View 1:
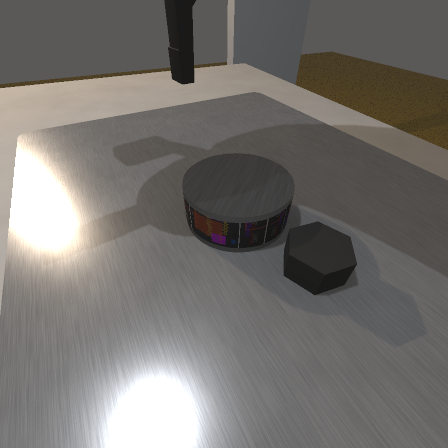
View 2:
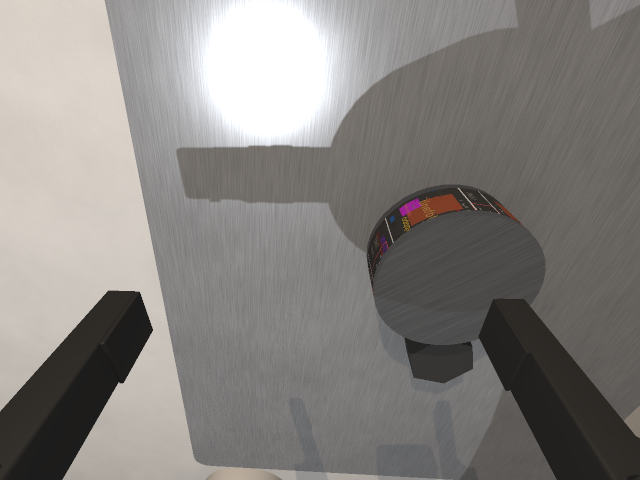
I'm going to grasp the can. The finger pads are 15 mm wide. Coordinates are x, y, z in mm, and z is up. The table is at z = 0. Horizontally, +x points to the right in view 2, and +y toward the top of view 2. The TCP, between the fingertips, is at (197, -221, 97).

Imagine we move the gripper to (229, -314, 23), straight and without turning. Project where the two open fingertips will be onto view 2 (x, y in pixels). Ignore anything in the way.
(291, 336) and (448, 340)

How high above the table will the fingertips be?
23 mm

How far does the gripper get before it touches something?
About 104 mm

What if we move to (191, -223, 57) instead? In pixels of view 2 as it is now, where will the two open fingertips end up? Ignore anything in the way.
(177, 243) and (426, 248)

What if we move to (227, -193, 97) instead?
(236, 228) and (635, 237)

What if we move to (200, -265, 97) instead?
(188, 400) and (460, 405)
